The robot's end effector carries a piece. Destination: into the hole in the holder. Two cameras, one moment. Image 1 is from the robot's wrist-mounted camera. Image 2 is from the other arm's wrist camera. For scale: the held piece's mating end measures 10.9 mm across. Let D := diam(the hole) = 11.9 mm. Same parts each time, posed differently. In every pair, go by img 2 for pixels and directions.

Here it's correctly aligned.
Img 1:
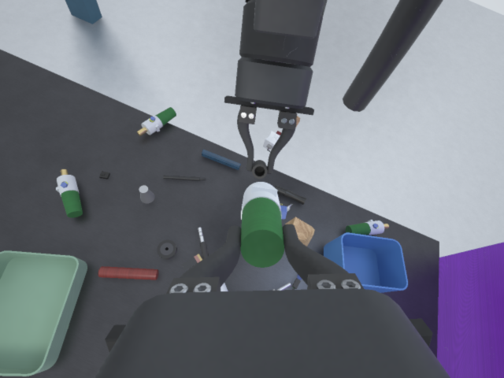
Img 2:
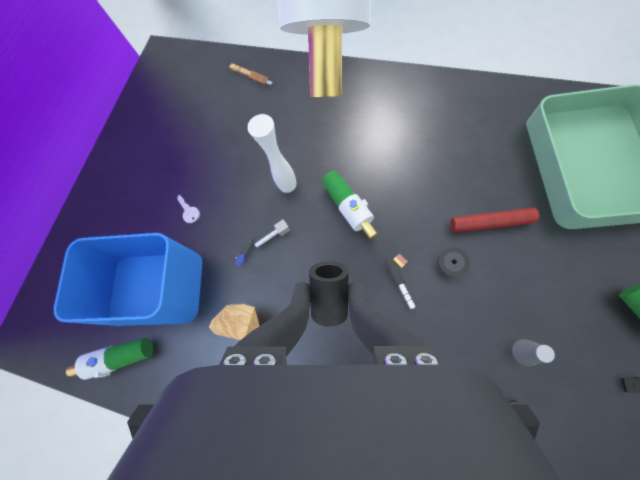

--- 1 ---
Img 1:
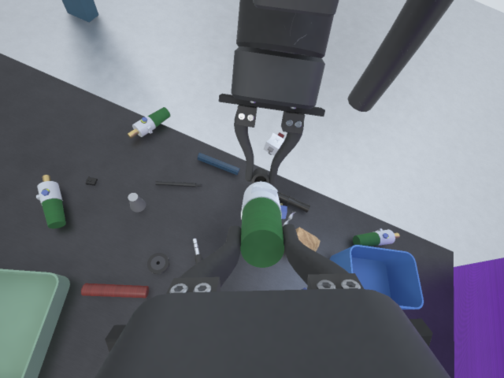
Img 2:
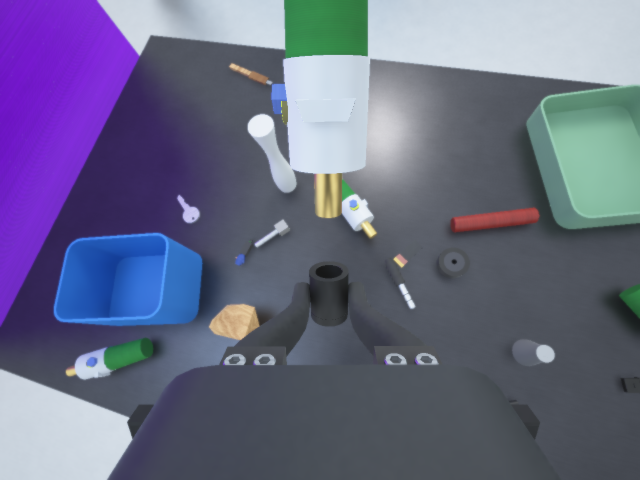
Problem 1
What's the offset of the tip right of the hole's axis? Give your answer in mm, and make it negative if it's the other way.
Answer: 0.3

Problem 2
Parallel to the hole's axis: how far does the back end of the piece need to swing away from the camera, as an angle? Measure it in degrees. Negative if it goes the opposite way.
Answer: 0

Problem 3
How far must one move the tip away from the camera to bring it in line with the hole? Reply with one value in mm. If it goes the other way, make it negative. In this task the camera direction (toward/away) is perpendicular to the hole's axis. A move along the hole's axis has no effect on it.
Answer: 0.1

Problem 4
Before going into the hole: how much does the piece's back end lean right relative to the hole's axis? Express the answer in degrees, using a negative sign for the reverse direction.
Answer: 0

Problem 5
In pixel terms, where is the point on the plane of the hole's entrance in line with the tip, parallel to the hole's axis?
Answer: [329, 271]

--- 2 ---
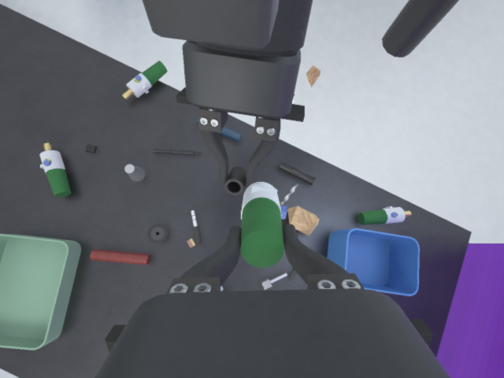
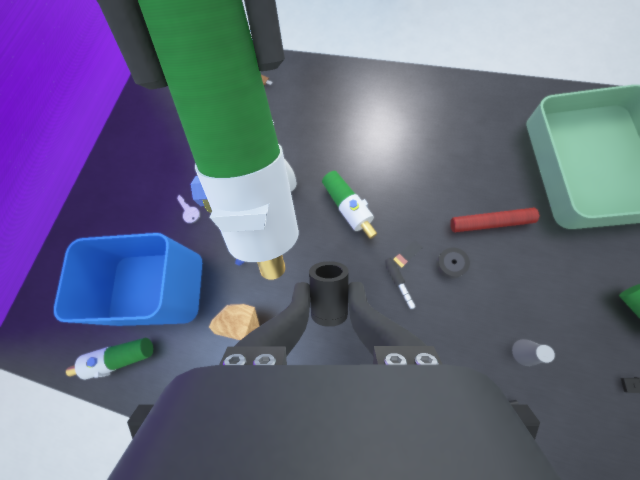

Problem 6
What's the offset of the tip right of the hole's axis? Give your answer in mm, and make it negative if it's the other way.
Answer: -24.2

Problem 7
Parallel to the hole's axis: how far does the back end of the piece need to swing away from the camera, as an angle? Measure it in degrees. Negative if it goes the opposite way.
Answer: 15

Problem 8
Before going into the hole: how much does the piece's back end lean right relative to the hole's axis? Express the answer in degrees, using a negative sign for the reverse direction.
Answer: -6

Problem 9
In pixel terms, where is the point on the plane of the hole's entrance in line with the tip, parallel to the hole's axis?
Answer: [273, 274]

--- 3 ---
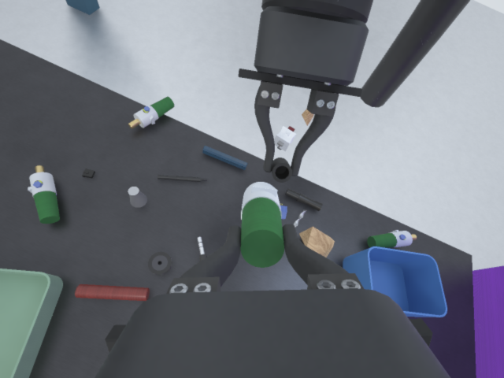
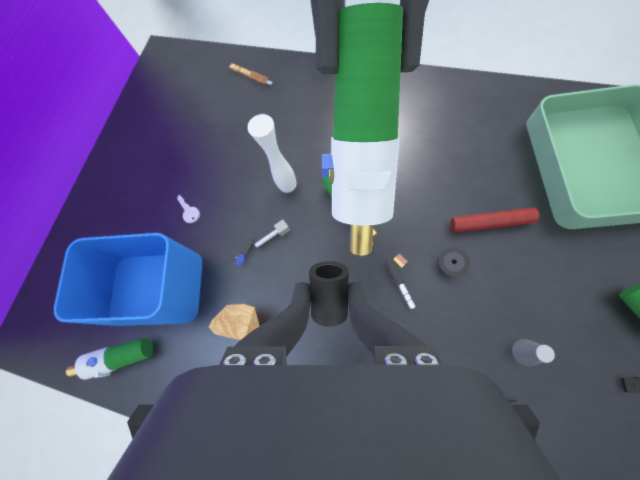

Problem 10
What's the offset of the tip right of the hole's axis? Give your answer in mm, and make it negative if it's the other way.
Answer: 14.9

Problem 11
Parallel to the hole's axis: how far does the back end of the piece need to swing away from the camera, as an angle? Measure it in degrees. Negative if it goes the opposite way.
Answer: 0

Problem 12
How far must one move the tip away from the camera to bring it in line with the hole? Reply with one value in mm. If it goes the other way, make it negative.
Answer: -20.0

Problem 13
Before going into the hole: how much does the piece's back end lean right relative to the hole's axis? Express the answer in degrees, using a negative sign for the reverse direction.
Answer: 0

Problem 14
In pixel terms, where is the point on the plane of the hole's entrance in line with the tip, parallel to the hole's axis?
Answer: [360, 250]
